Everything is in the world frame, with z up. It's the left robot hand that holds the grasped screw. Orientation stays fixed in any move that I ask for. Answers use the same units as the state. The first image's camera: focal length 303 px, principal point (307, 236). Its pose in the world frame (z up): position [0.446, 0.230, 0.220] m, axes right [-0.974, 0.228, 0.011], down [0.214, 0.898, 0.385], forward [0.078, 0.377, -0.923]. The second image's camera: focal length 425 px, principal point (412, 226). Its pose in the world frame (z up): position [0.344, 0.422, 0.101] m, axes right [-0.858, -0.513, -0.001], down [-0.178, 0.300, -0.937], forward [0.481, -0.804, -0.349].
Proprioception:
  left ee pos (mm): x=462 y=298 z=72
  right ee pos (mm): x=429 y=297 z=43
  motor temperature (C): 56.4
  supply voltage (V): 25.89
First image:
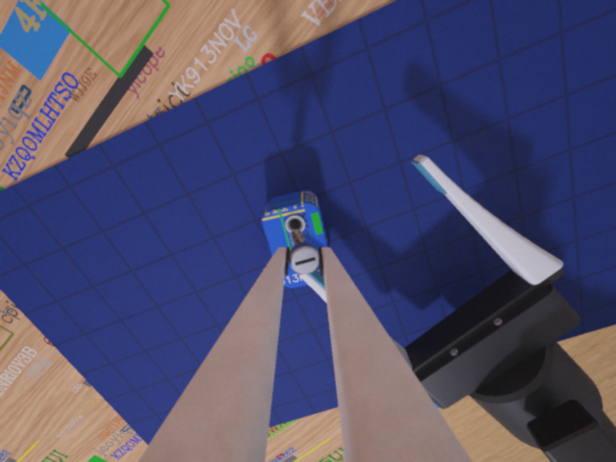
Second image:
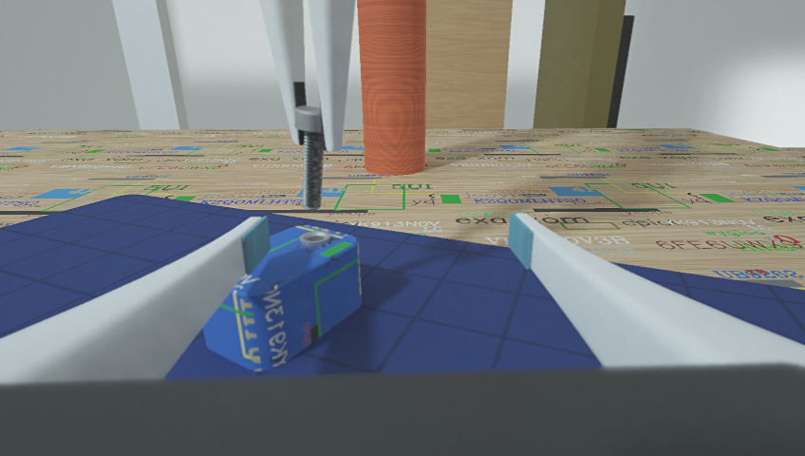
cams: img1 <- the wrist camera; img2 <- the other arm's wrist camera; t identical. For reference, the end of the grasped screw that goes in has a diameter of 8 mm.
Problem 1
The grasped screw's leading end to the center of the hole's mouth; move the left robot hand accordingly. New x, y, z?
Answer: x=463 y=297 z=58

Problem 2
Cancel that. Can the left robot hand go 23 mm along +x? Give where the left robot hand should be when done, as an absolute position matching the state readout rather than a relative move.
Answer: x=485 y=298 z=72

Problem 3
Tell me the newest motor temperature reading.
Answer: 56.4 C
